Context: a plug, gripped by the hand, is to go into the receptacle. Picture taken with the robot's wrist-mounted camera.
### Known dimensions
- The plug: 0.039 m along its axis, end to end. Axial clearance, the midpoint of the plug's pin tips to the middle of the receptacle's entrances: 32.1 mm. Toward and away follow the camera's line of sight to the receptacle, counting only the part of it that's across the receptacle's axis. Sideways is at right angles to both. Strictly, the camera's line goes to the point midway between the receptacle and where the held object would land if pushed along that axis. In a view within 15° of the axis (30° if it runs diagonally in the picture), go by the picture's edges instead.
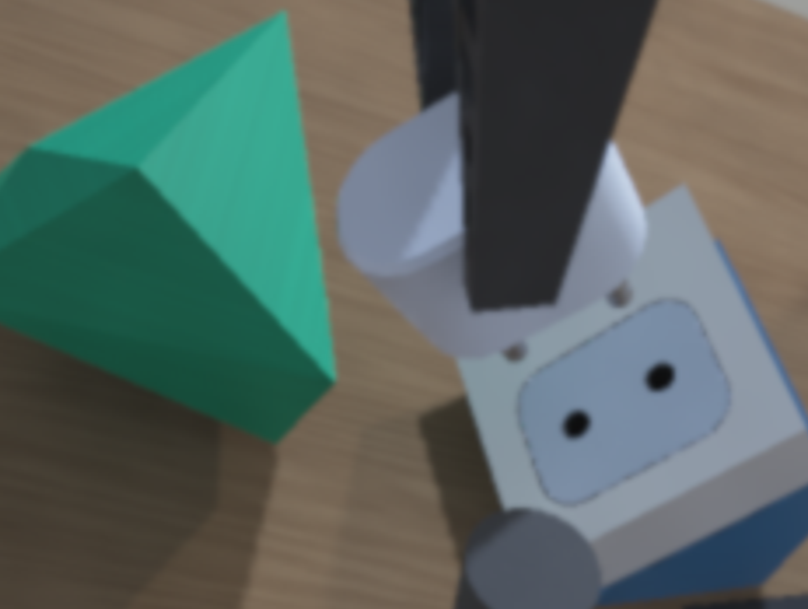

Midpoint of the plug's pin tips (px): (568, 325)
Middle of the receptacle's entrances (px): (617, 401)
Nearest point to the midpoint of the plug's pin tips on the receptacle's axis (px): (541, 315)
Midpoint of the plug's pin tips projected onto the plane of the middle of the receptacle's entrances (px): (641, 411)
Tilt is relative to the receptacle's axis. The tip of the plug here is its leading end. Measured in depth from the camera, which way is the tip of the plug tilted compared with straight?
Away from the camera
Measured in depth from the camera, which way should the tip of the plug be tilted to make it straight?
Toward the camera
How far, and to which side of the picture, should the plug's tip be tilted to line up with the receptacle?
3° to the right
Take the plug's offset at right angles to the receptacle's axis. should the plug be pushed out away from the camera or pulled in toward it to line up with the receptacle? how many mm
pushed out away from the camera, 5.6 mm
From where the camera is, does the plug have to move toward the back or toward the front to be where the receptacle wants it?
back
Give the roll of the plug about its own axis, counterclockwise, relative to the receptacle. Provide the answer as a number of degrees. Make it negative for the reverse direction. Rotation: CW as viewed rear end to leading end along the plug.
-1
